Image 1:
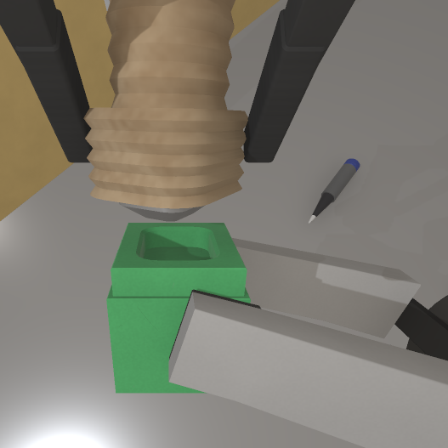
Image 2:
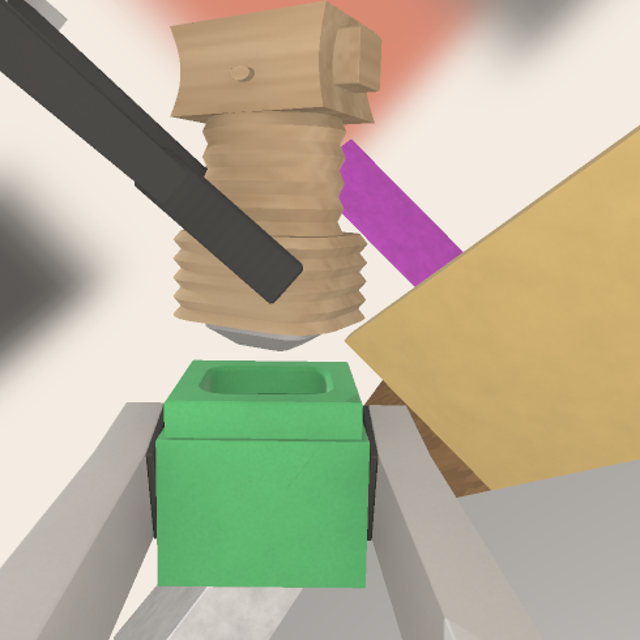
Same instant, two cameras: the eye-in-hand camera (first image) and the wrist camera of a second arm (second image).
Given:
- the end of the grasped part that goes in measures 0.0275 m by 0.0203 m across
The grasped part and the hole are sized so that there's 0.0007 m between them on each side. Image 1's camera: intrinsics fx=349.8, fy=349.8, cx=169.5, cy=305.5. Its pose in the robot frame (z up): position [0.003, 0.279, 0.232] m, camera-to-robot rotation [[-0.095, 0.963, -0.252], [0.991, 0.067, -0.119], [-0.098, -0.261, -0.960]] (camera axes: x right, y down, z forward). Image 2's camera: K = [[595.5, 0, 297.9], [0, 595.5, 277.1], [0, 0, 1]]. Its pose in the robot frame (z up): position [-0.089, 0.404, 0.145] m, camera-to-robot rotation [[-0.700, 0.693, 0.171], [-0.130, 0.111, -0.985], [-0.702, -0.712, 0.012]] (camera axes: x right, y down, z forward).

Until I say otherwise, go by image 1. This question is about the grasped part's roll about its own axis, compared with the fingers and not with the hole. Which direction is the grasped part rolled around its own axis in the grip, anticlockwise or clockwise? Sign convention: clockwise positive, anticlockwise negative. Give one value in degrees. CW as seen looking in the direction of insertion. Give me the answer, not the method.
31

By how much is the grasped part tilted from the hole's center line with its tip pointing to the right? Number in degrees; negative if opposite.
-1

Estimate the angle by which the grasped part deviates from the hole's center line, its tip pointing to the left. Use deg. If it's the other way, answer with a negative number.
1

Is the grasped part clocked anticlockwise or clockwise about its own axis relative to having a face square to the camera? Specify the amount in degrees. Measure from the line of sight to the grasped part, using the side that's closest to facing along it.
clockwise, 30°

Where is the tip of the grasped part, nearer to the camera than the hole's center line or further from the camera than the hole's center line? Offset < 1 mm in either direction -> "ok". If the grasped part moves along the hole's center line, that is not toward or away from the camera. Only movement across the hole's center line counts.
ok

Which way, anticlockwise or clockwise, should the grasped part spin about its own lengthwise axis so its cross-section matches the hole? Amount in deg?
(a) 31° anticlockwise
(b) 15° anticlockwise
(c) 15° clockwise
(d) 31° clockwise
a
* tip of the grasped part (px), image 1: (169, 214)
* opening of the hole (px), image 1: (177, 241)
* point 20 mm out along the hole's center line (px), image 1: (178, 171)
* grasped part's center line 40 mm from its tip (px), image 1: (172, 46)
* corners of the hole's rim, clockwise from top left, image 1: (144, 227), (208, 227), (218, 258), (137, 258)
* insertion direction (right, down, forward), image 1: [0.00, 0.87, 0.49]
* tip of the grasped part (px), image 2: (269, 343)
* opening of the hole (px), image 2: (267, 378)
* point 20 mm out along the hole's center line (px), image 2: (268, 295)
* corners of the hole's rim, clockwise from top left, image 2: (212, 366), (325, 367), (330, 393), (199, 392)
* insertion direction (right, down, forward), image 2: [-0.01, 0.99, 0.11]
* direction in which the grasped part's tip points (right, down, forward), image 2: [-0.02, 0.99, 0.13]
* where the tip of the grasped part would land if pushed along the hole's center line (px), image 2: (268, 376)
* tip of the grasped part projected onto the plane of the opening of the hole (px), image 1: (169, 241)
